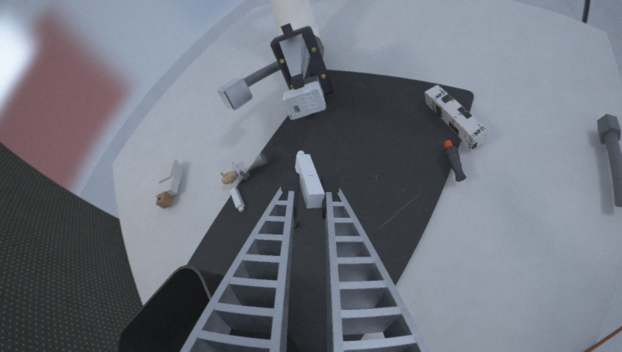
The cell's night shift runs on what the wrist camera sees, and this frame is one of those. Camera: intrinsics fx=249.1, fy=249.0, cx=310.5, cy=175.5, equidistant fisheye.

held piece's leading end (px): (300, 155)
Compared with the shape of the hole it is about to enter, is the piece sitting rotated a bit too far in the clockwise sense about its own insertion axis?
Yes
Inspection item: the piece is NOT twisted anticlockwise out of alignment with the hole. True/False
True
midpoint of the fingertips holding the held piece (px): (310, 179)
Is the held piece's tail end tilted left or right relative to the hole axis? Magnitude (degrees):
10° right
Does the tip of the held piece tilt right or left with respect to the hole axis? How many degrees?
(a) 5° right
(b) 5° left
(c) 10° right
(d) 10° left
d
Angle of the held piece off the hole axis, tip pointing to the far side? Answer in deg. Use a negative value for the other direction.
1
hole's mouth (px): (296, 109)
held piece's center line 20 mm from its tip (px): (307, 177)
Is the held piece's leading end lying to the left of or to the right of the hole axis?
right
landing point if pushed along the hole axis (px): (300, 108)
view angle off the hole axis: 24°
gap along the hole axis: 62.8 mm
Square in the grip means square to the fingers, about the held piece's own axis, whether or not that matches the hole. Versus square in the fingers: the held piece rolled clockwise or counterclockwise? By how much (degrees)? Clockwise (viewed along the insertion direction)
Unclear from this view: probably between 29° clockwise and 3° counterclockwise. A closer look or another angle would help.
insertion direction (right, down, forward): [-0.04, -0.63, 0.77]
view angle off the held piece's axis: 35°
